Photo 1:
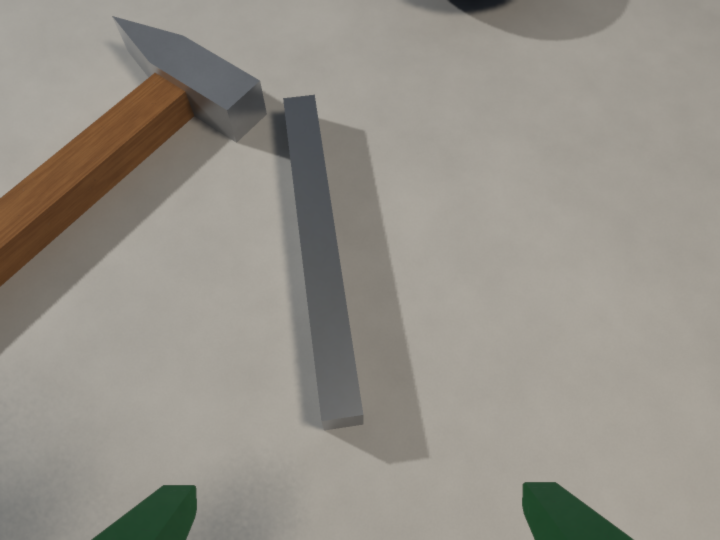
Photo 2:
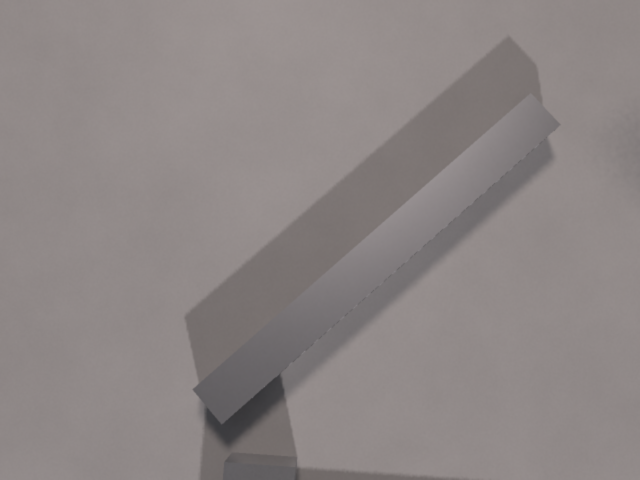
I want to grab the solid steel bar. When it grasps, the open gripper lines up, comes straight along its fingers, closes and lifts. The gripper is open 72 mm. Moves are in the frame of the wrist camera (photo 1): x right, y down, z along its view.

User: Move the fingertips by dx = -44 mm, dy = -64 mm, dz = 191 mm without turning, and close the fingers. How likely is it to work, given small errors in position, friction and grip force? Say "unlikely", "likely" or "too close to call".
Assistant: likely

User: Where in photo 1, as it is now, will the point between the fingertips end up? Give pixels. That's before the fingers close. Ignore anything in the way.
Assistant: (279, 244)

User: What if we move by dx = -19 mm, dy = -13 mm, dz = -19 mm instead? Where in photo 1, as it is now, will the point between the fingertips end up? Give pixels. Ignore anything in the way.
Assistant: (259, 466)
